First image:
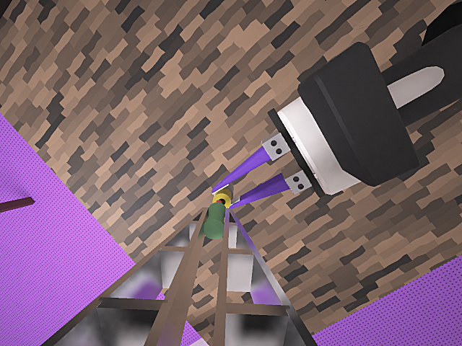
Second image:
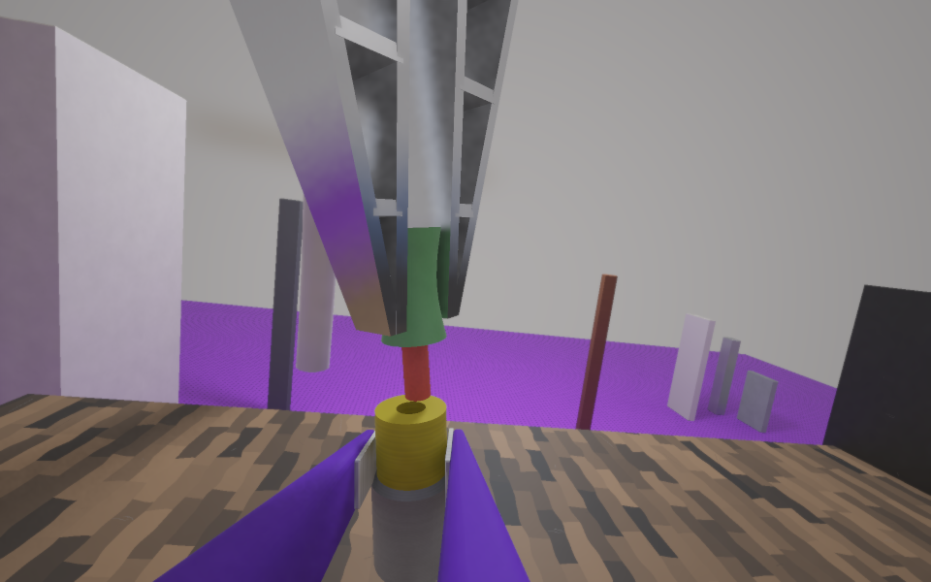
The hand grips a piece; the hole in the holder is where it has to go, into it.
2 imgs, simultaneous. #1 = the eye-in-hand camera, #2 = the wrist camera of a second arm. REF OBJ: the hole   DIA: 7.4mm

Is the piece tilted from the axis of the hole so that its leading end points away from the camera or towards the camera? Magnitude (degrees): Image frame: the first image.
1 degree towards
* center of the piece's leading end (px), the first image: [218, 202]
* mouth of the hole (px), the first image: [221, 202]
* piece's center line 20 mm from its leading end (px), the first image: [216, 213]
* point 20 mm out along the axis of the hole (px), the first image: [219, 212]
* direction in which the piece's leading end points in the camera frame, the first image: [0.01, -0.27, 0.96]
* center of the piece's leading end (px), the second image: [418, 396]
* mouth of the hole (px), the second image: [411, 407]
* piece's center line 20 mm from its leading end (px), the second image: [413, 319]
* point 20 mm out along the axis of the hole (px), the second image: [409, 330]
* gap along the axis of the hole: 2.2 mm
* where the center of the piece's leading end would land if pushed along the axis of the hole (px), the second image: [418, 404]
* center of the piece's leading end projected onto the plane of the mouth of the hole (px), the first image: [219, 201]
